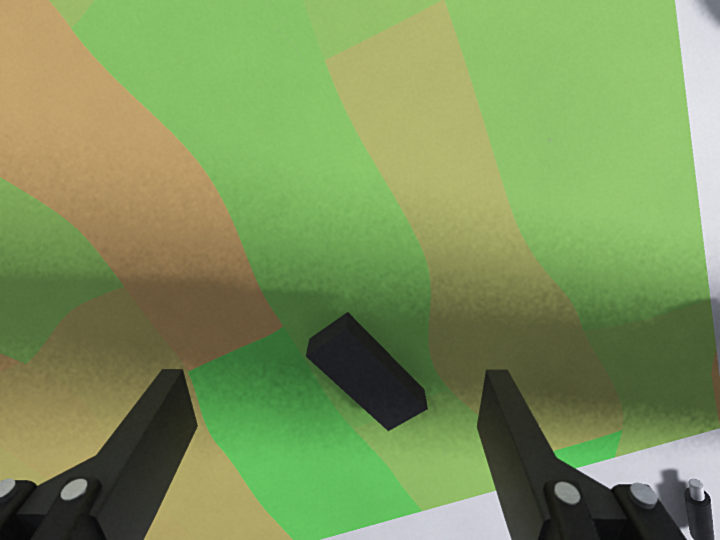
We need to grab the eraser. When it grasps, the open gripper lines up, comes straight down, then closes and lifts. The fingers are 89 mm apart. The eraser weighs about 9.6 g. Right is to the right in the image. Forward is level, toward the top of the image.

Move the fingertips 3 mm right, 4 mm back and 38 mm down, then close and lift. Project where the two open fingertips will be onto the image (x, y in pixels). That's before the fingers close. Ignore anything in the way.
(237, 335) and (463, 335)

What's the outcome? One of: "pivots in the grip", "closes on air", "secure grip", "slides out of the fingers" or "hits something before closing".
secure grip
